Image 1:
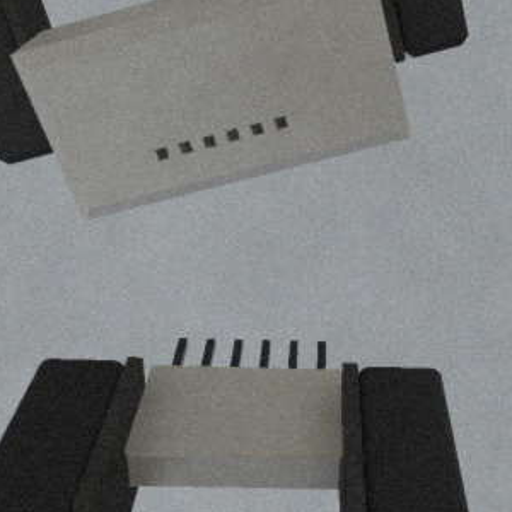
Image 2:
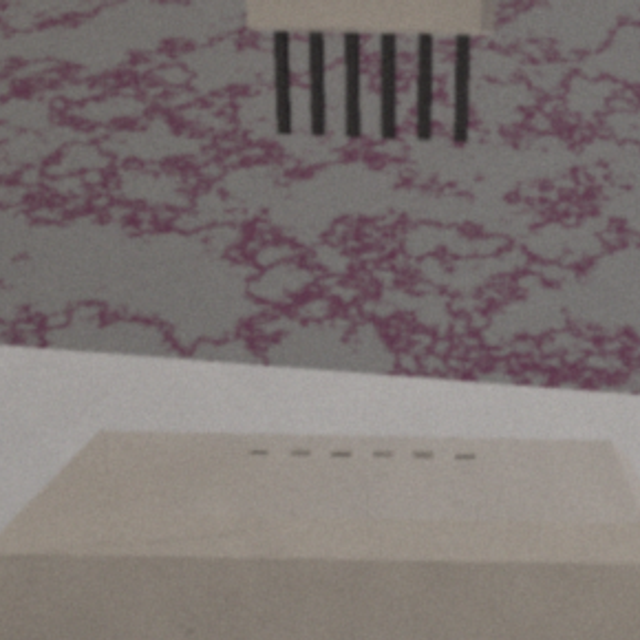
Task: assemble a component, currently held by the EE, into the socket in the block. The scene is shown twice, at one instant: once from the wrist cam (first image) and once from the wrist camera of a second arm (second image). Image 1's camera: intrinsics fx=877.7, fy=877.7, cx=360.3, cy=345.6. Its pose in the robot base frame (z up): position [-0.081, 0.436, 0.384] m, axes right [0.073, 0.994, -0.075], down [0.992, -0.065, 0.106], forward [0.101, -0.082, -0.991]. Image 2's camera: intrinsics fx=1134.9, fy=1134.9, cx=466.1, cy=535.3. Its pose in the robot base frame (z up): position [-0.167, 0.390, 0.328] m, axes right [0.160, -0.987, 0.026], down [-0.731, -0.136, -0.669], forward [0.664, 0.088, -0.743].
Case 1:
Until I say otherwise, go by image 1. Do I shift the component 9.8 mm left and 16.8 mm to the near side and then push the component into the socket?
Not yet. Twist the component 17.0° counterclockwise, as seen from its back end. Then make that move, and slide it straight in.
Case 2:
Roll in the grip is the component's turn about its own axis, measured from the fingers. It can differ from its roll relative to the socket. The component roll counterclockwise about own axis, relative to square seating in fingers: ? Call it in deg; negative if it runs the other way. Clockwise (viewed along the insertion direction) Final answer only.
0.0
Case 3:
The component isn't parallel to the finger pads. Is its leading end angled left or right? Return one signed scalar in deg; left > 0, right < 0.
0.0
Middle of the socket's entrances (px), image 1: (221, 138)
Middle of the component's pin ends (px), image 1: (252, 343)
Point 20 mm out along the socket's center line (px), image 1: (204, 191)
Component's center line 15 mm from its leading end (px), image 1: (243, 411)
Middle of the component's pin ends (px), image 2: (370, 137)
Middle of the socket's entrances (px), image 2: (361, 453)
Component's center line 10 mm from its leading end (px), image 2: (369, 20)
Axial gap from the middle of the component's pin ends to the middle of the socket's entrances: 24.5 mm
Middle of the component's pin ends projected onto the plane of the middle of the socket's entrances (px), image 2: (372, 393)
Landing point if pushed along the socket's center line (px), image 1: (264, 260)
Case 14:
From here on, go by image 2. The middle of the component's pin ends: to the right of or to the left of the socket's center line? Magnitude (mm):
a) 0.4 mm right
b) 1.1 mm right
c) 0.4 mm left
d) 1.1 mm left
b
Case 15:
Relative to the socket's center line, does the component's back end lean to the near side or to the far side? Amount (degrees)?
0.0°
